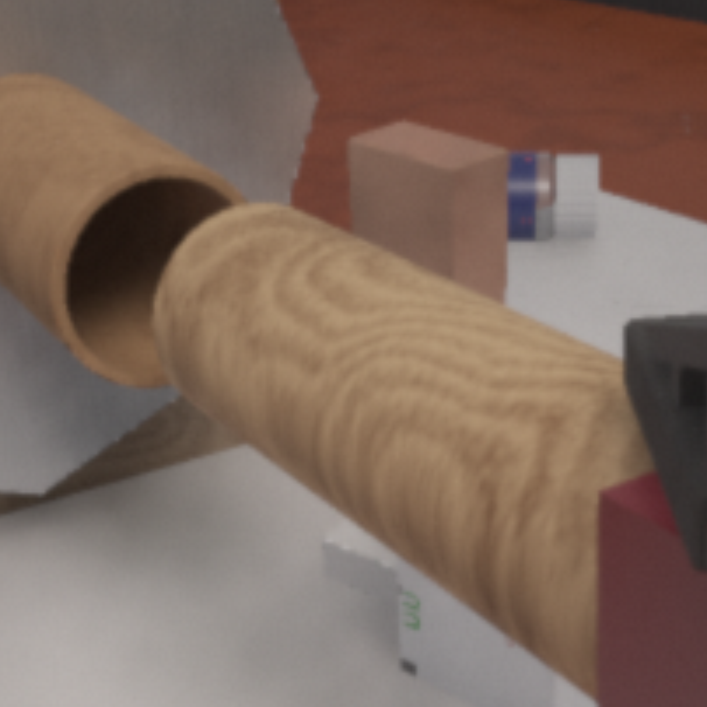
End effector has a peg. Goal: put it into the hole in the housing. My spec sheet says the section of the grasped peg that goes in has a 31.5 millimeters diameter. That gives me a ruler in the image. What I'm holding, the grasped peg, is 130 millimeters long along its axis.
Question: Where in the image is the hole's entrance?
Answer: (163, 279)
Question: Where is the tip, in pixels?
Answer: (248, 310)
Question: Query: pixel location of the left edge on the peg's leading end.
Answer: (159, 328)
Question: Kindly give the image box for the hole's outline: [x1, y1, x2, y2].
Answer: [64, 176, 255, 376]
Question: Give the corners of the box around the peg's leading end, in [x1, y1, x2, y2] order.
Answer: [159, 212, 333, 402]
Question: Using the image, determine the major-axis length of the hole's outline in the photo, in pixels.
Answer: 207 px
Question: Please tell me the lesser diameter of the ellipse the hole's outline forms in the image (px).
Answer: 183 px
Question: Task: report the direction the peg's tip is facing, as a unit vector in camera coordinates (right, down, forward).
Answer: [-0.50, -0.41, 0.76]
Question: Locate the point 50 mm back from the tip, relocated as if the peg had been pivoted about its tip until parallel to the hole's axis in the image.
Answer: (431, 444)
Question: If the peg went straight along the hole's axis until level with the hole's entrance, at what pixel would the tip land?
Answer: (189, 266)
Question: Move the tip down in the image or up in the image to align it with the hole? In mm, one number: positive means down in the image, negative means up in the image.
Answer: 1.4
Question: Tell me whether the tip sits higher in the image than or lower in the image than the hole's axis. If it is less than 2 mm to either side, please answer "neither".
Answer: neither
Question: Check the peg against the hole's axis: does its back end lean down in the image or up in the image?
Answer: Up
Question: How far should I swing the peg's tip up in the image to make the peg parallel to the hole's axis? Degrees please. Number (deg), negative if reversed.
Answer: 3
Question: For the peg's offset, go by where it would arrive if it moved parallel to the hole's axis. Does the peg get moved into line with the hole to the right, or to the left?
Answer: left
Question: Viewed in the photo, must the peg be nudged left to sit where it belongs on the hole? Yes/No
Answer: Yes
